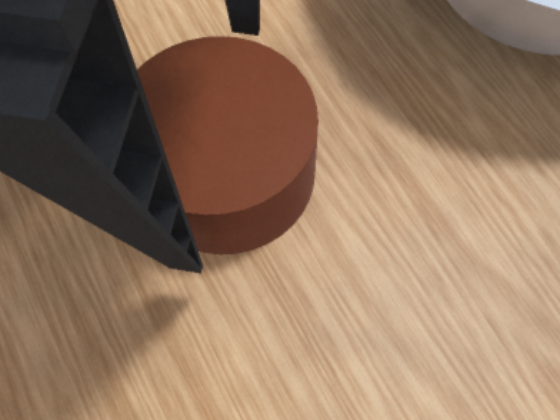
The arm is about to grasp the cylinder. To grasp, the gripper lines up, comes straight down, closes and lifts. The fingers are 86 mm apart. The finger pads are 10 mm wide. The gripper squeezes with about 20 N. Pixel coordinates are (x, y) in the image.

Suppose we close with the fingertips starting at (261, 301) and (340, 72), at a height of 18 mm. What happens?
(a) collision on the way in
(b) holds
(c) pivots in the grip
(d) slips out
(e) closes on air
d
